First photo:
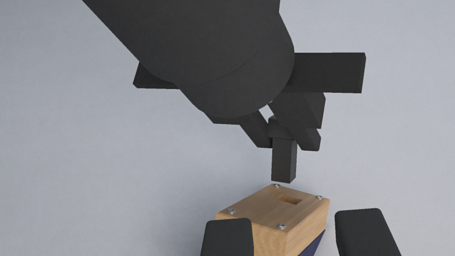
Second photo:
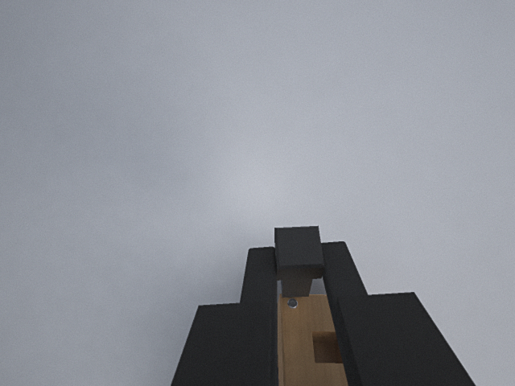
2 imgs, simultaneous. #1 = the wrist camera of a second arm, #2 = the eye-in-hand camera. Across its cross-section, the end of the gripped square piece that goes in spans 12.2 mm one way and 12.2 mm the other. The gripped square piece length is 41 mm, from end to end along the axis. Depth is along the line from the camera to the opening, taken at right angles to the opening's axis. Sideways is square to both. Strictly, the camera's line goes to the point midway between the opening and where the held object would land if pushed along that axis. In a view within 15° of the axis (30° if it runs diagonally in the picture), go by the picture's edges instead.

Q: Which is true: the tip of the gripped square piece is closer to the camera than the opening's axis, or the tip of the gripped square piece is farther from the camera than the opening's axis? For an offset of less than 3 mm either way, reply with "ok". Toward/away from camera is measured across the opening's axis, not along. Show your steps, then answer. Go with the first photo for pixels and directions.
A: The first photo: tip at (283, 179), opening at (288, 199)
The second photo: tip at (294, 284), opening at (328, 346)
Let g be the gap along the axis, d the offset away from the first photo's camera, and s the offset to the right in the first photo
s ≈ -5.2 mm
In the first photo it looks 11.5 mm out along the axis: 0.96 g + 0.28 d = 11.5
In the second photo it looks -26.6 mm across the axis (right is positive): -0.8 d + 0.59 s = -26.6
Solving: g = 3.4 mm, d = 29.4 mm
Answer: Farther
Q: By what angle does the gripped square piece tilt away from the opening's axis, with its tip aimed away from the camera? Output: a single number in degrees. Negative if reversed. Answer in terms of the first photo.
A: +5
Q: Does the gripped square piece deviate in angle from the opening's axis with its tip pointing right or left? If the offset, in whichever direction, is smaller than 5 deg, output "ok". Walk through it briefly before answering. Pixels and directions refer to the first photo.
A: Tip at (283, 179)
30 mm back along its center line: (285, 132)
If it were straight, that would be at (291, 132)
The difference has a component of 6.2 px left
At about 1.65 px/mm, that's 6.2 / 1.65 = 3.8 mm
Its rear end leans asin(3.8 / 30) = 7° that way, so its tip points right
Answer: Right
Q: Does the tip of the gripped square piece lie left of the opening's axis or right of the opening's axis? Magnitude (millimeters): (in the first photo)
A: 5.2 mm left
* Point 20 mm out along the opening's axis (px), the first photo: (294, 165)
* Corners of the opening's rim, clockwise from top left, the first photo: (274, 198), (282, 194), (302, 199), (295, 204)
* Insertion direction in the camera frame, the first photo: [-0.15, 0.97, 0.18]
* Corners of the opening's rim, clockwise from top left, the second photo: (311, 331), (341, 331), (346, 363), (314, 362)
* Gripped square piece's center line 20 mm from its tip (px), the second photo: (296, 267)
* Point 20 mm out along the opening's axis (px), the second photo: (339, 329)
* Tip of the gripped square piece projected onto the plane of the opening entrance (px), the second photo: (293, 287)
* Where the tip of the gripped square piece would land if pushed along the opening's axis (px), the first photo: (282, 184)
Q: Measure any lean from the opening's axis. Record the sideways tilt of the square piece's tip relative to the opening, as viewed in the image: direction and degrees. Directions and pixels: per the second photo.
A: Right, 2°
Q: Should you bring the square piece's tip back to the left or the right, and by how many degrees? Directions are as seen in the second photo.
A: The left, 2°
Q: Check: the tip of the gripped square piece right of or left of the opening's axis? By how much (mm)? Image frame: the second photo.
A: 23.5 mm left
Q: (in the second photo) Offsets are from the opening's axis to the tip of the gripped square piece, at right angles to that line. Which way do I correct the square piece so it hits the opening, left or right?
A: right
